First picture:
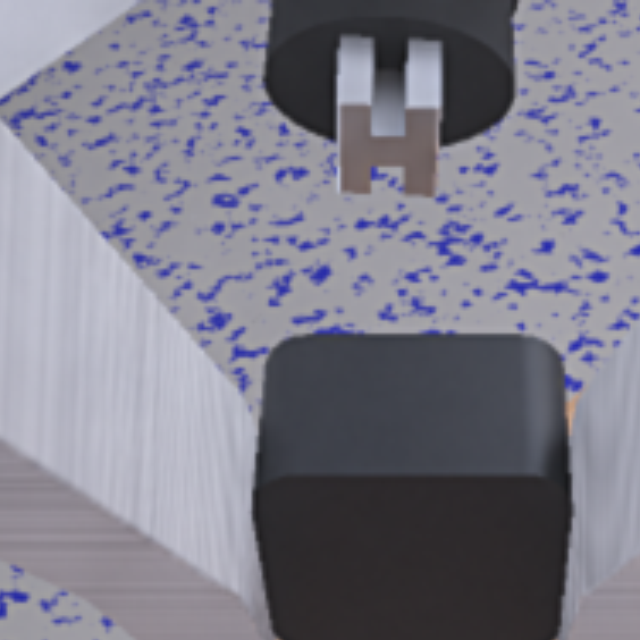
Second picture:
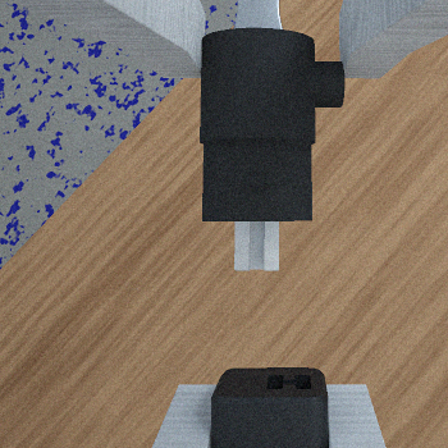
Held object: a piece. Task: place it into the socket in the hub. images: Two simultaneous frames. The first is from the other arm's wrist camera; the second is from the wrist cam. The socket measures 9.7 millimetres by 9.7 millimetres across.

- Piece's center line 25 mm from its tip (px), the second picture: [257, 152]
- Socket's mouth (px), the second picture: [288, 381]
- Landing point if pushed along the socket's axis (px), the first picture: [380, 348]
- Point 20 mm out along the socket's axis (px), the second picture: [288, 289]
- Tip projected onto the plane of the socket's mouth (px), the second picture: [256, 395]
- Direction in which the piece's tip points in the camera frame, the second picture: [0.00, 0.99, -0.14]
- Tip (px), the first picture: [387, 151]
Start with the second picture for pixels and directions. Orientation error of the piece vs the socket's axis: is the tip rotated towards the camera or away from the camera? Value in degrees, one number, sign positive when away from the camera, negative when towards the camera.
-1
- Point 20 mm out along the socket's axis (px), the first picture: [461, 271]
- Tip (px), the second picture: [257, 268]
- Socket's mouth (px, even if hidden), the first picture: [462, 426]
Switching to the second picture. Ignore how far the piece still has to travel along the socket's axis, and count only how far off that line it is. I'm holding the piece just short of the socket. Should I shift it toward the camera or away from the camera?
I should shift it away from the camera.
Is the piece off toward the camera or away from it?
toward
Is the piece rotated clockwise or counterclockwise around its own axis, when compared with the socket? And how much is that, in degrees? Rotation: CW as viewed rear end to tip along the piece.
3° counterclockwise
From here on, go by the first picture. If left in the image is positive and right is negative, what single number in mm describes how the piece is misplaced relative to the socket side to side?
+6.9 mm
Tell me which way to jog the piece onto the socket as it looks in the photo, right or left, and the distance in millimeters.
Right, 6.9 millimeters
